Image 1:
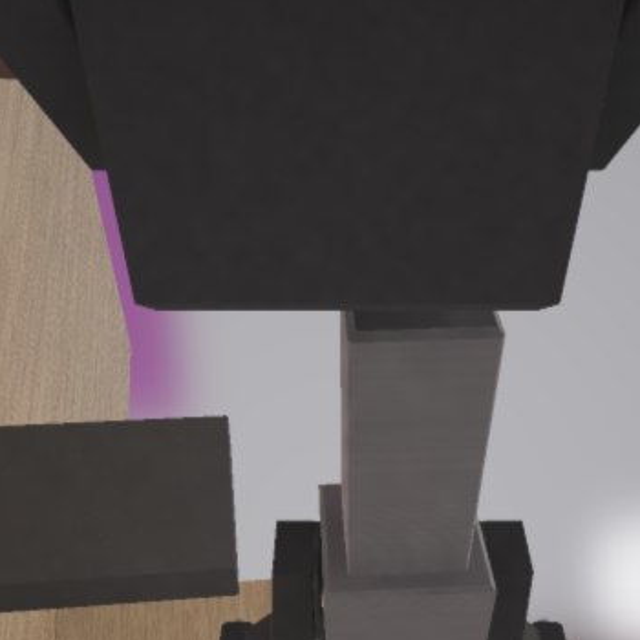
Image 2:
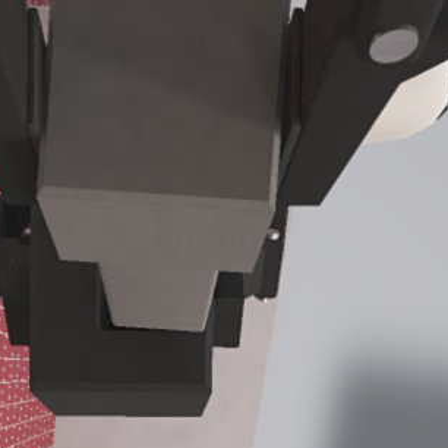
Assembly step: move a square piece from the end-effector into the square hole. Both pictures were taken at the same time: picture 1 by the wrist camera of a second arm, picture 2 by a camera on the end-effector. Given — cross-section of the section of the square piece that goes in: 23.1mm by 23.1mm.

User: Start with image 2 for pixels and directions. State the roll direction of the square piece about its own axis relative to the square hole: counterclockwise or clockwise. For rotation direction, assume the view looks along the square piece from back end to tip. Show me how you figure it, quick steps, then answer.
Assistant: Across its tip, its midline runs from (120, 281) to (202, 286)
Matched to the square hole, that would run from (120, 283) to (202, 284)
So it's rolled about 4° clockwise
Answer: Clockwise
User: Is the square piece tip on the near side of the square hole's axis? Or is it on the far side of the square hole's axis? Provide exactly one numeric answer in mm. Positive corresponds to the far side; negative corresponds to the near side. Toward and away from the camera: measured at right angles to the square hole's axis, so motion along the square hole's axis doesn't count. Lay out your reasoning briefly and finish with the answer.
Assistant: Image 2: tip at (161, 283), square hole at (145, 283)
Image 1: tip at (418, 293), square hole at (394, 234)
Let g be the gap along the axis, d the offset away from image 2's camera, and s the offset to the right in image 2
s ≈ 4.1 mm
In image 2 it looks -0.4 mm out along the axis: 0.34 g + 0.94 d - 0.03 s = -0.4
In image 1 it looks 8.2 mm out along the axis: 0.91 g + 0.42 d - 0.01 s = 8.2
Solving: g = 11.0 mm, d = -4.3 mm
Answer: -4.3
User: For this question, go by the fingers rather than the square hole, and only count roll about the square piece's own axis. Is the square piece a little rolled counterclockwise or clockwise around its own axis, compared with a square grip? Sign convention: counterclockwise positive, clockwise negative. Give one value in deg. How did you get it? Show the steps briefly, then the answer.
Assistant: Across its tip, its midline runs from (120, 281) to (202, 286)
Square in the fingers, that would run from (120, 283) to (202, 284)
So it's rolled about 4° clockwise
Answer: -4
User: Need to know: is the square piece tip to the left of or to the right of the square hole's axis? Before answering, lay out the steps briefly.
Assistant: Tip at (161, 283), square hole at (145, 283)
Gap along the axis ≈ 11.1 mm
Pushed straight in, it lands at (161, 298)
Its miss has a component of 15.4 px right
Scale that way ≈ 3.71 px/mm
Offset = 15.4 / 3.71 = 4.2 mm
Answer: Right
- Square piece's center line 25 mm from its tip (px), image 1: (409, 424)
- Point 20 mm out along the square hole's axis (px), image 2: (143, 252)
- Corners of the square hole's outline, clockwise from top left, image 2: (100, 236), (192, 236), (191, 330), (99, 329)
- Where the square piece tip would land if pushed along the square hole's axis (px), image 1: (423, 221)
